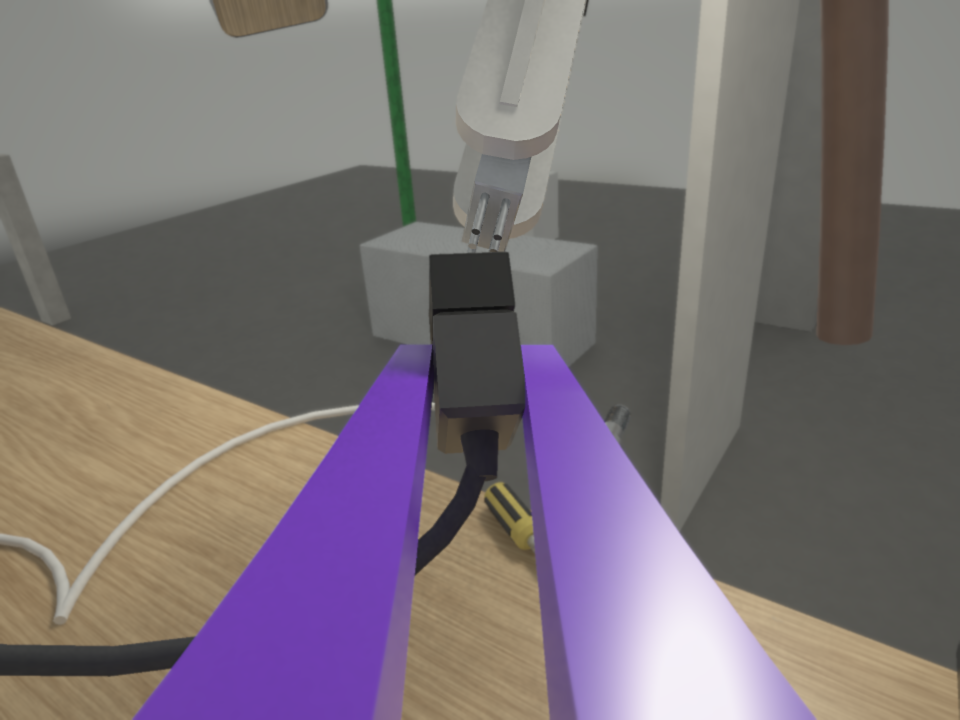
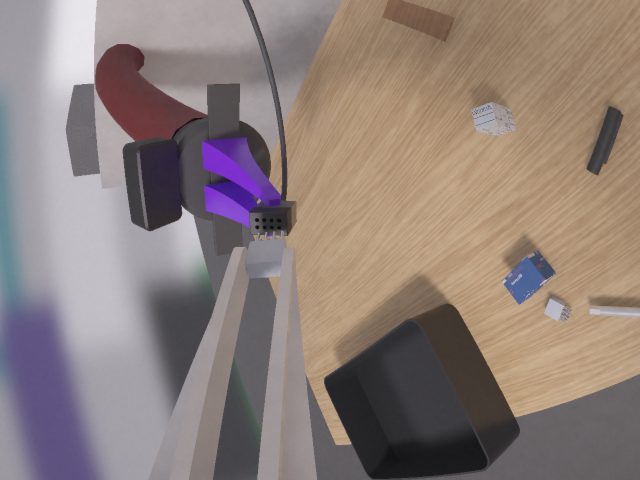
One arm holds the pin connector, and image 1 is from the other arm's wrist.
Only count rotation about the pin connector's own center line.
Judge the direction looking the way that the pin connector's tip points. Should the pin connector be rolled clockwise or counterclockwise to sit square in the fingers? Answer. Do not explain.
clockwise

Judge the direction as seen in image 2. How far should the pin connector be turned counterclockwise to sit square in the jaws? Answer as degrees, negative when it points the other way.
-6

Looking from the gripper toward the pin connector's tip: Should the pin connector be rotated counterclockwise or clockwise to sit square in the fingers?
clockwise

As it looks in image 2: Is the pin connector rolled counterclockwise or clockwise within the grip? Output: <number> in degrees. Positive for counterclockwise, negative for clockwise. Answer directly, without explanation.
6
